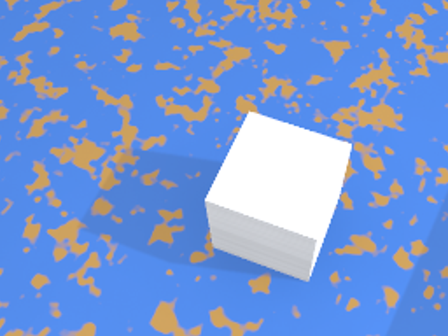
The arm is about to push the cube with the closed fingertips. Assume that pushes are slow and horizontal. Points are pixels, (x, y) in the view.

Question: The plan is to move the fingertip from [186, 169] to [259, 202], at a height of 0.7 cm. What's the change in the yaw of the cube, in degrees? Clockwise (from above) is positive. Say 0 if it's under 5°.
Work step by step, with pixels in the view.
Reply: In the view, it goes mostly right.
The center of mass is at [279, 198]. Projected to the push's height, it's at [278, 211].
The push's line passes through the center of mass.
Pushing right, through the center of mass, slides it with almost no turn.
Answer: 0
